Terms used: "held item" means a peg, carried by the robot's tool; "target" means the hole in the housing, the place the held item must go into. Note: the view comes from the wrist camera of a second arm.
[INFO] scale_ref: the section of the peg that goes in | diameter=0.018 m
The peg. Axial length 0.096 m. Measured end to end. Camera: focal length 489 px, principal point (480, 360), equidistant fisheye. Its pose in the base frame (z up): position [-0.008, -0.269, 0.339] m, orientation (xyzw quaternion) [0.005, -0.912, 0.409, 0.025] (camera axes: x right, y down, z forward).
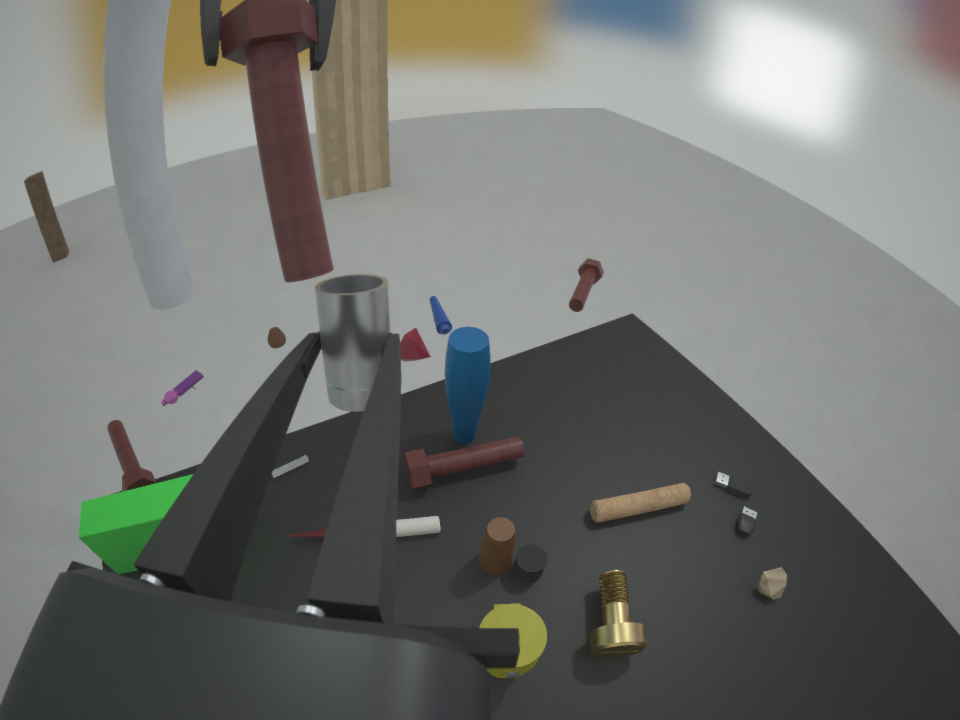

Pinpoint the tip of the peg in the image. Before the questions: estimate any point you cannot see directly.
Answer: (309, 274)
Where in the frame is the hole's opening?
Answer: (351, 283)
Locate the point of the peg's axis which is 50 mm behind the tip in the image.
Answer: (282, 134)
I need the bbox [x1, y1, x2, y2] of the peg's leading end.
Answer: [284, 267, 333, 282]
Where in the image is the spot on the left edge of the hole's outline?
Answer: (319, 286)
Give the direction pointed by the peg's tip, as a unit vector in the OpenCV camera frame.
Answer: [0.13, 0.92, 0.38]
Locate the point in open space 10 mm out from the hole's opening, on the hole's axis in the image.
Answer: (349, 256)
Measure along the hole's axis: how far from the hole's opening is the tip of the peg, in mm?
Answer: 4.3 mm
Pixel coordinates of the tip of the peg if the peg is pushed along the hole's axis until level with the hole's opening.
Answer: (310, 286)
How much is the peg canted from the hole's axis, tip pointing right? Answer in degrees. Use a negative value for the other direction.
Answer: 7
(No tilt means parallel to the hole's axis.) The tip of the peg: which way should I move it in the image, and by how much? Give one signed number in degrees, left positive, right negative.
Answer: 7°
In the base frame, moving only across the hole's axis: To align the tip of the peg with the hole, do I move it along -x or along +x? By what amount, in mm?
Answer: -x, 14.6 mm
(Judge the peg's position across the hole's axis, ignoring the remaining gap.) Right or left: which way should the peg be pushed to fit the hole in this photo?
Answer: It should be pushed to the right.
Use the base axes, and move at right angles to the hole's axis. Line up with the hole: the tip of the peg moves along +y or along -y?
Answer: -y
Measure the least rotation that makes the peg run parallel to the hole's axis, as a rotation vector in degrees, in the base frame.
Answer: [-3, -8, -2]
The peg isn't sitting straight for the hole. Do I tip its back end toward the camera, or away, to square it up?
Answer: Toward
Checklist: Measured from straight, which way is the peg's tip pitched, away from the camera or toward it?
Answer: The tip is pitched 5° toward the camera.
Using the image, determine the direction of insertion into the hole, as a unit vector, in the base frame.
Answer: [-0.03, 0.28, -0.96]
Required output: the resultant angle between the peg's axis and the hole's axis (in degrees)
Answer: 9 deg
